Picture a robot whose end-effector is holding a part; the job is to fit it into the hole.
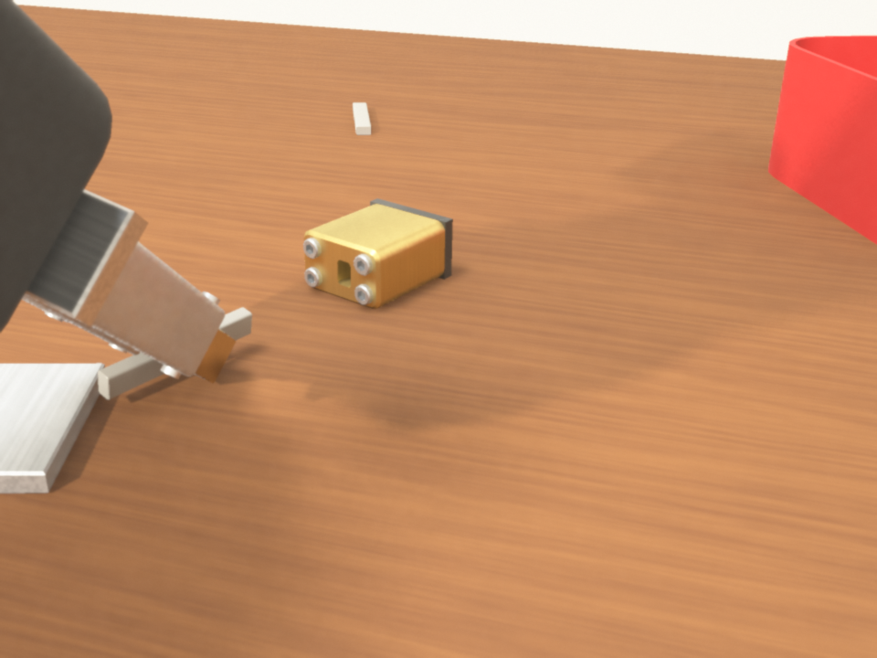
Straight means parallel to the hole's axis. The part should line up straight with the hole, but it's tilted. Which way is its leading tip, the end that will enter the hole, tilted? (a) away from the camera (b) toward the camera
b
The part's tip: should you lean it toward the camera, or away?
away
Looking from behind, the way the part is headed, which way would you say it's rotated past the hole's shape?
Clockwise.
